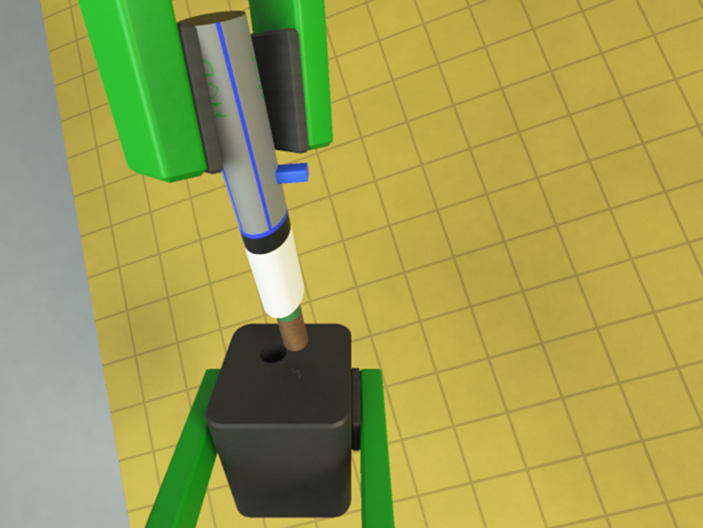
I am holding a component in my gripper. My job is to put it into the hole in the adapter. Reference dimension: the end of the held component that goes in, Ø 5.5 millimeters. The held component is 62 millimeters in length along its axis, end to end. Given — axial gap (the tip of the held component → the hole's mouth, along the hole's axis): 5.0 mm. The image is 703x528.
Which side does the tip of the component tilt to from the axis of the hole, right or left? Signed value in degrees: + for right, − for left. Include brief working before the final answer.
Tip at (296, 341)
50 mm back along its center line: (237, 117)
If it were straight, that would be at (270, 107)
The difference has a component of 34.0 px left
At about 6.85 px/mm, that's 34.0 / 6.85 = 5.0 mm
Its back end leans asin(5.0 / 50) = 6° that way, so its tip points right
Answer: 6
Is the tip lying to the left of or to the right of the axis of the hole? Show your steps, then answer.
Tip at (296, 341), hole at (273, 352)
Gap along the axis ≈ 5.0 mm
Pushed straight in, it lands at (298, 357)
Its miss has a component of 23.9 px right
Scale that way ≈ 4.35 px/mm
Offset = 23.9 / 4.35 = 5.5 mm
Answer: Right
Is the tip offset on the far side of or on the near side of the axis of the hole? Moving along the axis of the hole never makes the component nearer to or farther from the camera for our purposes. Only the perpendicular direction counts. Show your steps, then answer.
Tip at (296, 341), hole at (273, 352)
Gap along the axis ≈ 5.0 mm
Pushed straight in, it lands at (298, 357)
Its miss has a component of 8.4 px to the near side
Scale that way ≈ 3.15 px/mm
Offset = 8.4 / 3.15 = 2.7 mm
Answer: Near side
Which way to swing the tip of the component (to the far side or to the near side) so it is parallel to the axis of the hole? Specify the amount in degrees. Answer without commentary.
Near side, 4°
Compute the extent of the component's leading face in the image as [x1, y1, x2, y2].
[284, 332, 308, 351]
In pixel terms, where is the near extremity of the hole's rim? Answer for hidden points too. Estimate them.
(274, 362)
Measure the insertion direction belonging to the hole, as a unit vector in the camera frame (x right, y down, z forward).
[0.00, 0.83, 0.56]
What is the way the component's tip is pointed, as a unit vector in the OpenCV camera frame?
[0.08, 0.77, 0.63]
